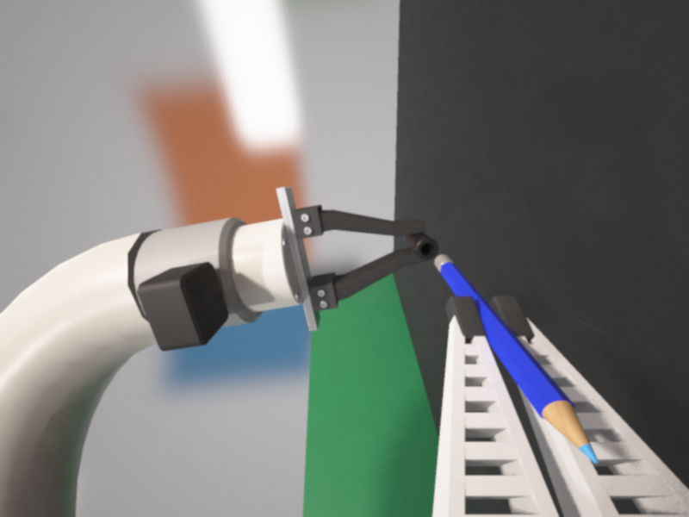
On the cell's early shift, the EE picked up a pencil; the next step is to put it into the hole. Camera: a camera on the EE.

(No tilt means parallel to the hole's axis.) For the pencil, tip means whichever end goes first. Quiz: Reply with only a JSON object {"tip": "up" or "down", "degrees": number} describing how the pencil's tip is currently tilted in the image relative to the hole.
{"tip": "up", "degrees": 7}

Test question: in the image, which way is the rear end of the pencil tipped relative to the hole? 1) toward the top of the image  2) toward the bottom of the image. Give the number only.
2

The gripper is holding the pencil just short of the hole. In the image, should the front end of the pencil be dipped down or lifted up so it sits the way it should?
down
